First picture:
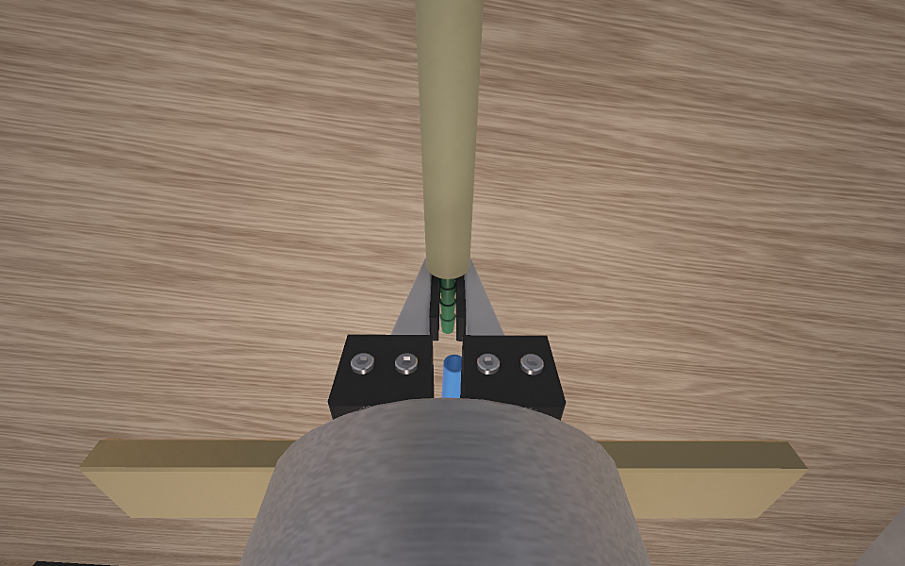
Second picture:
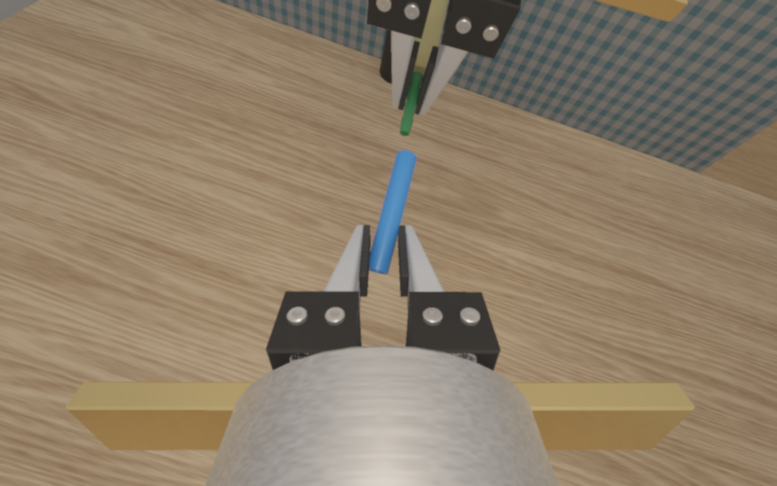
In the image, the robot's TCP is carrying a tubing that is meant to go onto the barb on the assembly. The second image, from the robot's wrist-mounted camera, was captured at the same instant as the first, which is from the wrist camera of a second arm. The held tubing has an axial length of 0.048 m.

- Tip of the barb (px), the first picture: (447, 329)
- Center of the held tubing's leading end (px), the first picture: (454, 363)
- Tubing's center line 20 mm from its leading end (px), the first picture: (452, 394)
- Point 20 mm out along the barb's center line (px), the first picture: (447, 363)
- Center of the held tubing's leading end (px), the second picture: (406, 155)
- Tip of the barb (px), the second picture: (404, 133)
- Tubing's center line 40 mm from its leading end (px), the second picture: (382, 249)
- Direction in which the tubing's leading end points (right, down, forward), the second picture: [0.24, -0.94, 0.23]
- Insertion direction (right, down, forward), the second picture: [0.21, -0.95, 0.21]
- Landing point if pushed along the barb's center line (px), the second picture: (412, 128)
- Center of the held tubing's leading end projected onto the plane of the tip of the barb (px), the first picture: (455, 341)
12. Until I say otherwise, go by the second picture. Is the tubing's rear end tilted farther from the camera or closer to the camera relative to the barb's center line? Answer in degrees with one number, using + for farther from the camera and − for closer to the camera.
-1
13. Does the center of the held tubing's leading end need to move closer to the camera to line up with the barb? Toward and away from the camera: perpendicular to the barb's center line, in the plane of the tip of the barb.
No
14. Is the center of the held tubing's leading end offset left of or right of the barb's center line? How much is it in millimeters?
Right, 2.9 mm
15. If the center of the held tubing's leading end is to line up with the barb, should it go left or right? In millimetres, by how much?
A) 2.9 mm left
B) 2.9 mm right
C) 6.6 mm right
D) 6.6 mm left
A
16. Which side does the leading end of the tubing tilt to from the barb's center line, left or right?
Right
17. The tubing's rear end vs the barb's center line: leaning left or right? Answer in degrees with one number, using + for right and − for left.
-2
